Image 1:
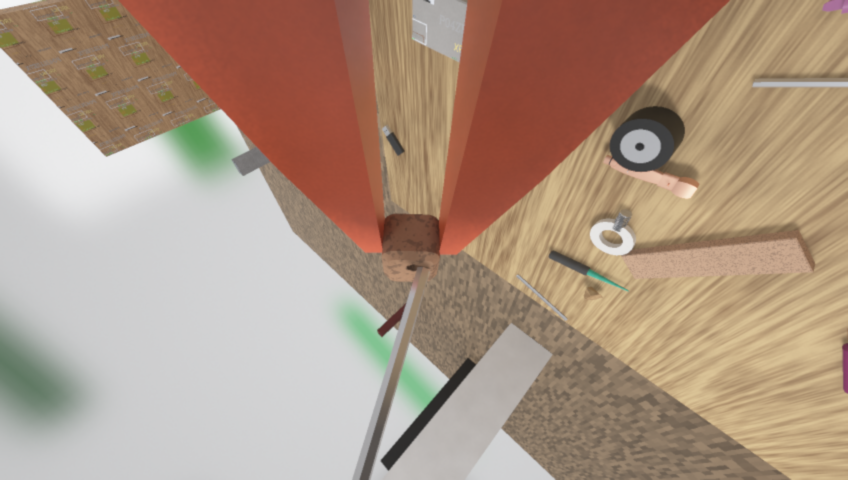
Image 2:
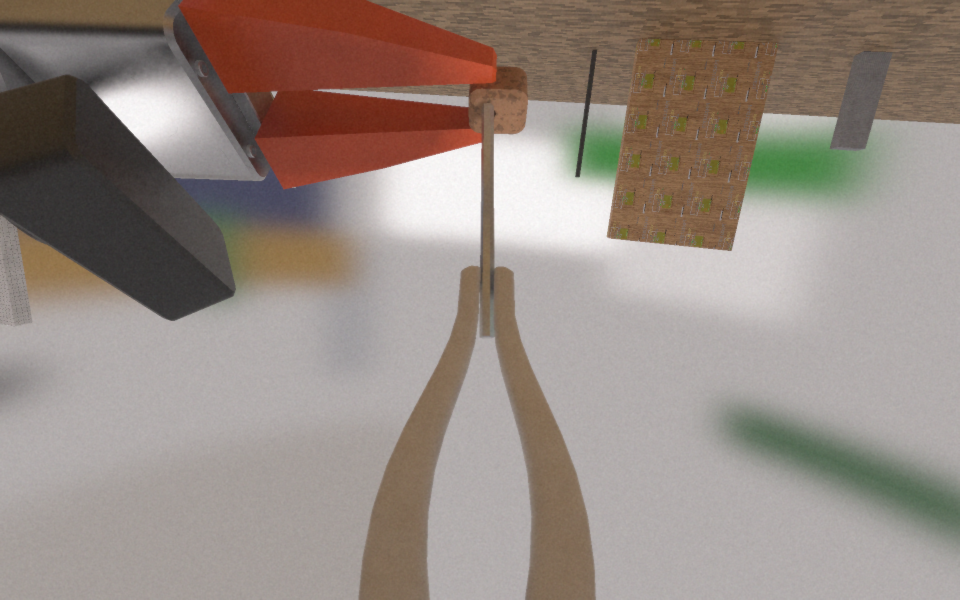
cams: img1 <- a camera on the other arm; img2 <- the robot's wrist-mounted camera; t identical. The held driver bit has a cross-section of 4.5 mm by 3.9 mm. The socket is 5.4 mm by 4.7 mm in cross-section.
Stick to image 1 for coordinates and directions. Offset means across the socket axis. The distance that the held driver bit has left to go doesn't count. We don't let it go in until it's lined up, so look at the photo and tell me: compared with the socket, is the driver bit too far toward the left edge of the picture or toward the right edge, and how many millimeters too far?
Toward the right edge, 3.3 mm

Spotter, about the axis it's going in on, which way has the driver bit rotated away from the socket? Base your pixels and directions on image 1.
Counterclockwise

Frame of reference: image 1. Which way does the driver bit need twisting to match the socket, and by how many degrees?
Clockwise, 8°

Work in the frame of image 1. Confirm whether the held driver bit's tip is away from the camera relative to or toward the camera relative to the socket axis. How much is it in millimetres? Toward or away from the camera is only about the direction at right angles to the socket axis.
Toward, 0.4 mm

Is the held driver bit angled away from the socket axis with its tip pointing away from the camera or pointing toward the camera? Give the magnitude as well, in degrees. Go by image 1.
Toward, 1°

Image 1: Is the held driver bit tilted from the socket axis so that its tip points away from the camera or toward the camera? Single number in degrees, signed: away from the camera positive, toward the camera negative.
-1

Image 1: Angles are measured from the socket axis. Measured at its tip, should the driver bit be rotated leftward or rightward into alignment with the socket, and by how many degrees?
Leftward, 15°

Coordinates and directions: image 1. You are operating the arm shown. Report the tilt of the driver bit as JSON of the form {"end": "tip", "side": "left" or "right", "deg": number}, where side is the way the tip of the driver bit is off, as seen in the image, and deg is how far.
{"end": "tip", "side": "right", "deg": 15}
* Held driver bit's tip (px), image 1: (423, 269)
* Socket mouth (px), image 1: (413, 267)
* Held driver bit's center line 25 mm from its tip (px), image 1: (401, 345)
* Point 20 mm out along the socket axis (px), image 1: (412, 329)
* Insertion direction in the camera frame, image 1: [0.01, -0.87, 0.50]
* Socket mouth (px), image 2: (489, 113)
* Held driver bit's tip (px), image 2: (487, 106)
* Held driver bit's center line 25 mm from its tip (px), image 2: (487, 167)
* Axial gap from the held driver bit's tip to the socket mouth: 0.6 mm
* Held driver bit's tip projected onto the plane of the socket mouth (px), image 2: (487, 105)
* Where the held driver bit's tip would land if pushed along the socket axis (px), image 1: (423, 267)

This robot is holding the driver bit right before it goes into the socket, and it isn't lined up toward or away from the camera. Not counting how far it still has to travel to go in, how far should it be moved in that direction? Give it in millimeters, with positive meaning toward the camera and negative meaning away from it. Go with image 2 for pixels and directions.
-3.3 mm

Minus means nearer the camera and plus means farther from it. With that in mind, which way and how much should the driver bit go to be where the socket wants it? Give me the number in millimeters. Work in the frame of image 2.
+3.3 mm

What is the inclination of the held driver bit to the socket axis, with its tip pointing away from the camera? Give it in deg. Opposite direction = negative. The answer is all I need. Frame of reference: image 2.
-15

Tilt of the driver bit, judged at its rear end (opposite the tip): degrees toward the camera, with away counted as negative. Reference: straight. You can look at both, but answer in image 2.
-15°
